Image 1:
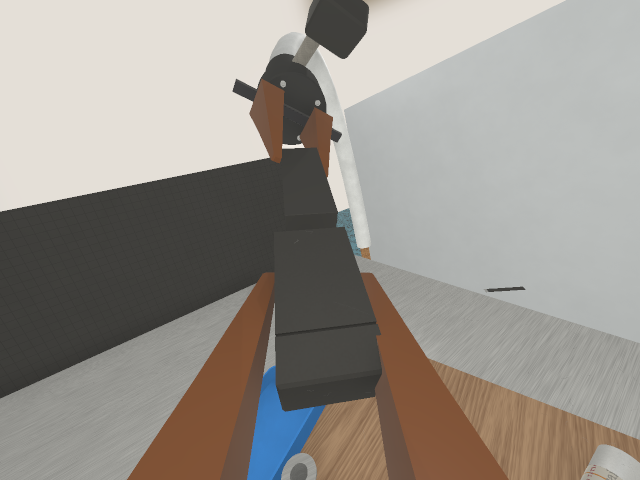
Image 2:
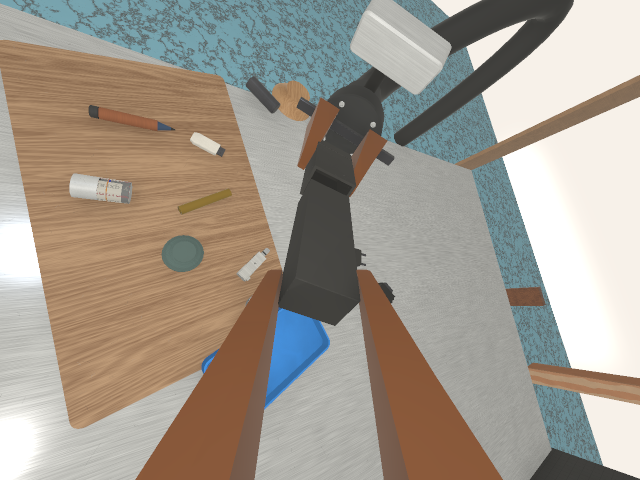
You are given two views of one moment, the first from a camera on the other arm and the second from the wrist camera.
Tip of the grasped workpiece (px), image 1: (311, 228)
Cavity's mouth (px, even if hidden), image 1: (309, 248)
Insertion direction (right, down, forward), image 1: [0.14, 0.65, -0.74]
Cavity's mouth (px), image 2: (327, 190)
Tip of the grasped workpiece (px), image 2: (323, 199)
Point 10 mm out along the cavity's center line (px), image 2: (327, 197)
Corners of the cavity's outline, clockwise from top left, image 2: (316, 168), (352, 186), (337, 209), (303, 193)
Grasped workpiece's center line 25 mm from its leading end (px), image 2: (321, 224)
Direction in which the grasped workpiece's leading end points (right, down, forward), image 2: [0.05, -0.60, 0.80]
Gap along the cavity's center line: 13.7 mm
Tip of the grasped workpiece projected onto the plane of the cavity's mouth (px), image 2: (323, 188)
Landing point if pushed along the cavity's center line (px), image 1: (315, 248)

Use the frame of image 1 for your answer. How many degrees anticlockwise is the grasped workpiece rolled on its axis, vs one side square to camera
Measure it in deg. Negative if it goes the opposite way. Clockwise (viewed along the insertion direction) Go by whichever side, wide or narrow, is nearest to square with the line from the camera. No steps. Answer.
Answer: 8

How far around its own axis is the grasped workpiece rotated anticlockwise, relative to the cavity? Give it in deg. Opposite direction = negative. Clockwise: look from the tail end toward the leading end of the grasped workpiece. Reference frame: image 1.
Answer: 0

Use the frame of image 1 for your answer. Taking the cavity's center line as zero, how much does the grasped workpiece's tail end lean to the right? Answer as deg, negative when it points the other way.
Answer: 0

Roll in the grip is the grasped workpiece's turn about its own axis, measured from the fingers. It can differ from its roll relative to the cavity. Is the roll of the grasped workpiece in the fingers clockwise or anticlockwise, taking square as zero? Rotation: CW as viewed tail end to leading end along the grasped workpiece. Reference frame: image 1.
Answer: Clockwise

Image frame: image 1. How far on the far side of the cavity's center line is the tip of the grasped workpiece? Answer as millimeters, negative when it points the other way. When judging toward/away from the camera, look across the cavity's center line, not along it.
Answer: 0.8

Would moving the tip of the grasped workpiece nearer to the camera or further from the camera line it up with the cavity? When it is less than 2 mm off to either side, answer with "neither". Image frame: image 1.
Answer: neither

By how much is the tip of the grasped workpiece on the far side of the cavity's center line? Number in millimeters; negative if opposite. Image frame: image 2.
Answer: -0.7
